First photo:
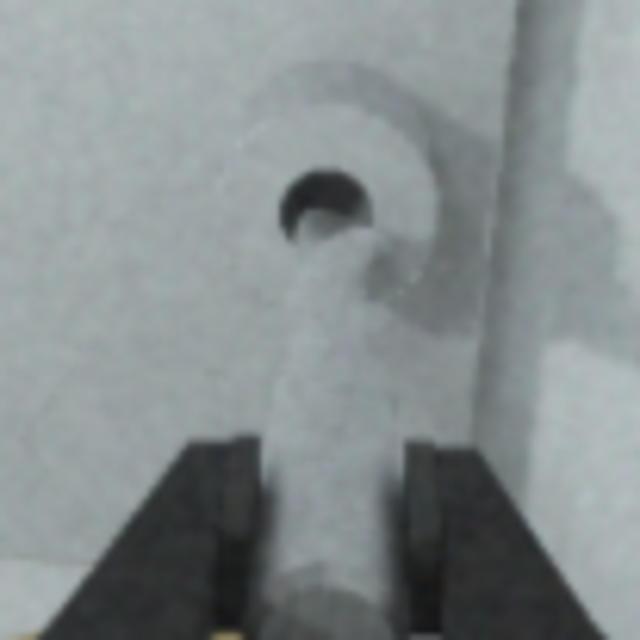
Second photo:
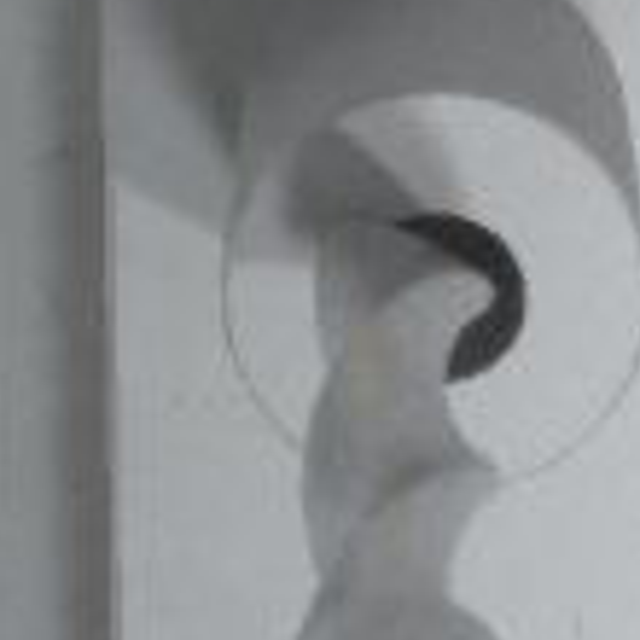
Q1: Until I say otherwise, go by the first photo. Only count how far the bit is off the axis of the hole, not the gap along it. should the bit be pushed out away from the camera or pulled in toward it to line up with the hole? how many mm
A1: pulled in toward the camera, 2 mm
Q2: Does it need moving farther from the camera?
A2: No.
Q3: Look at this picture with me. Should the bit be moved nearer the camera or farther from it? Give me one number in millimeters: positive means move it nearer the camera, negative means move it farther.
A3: +2 mm
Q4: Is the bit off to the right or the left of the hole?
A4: It's off to the right.
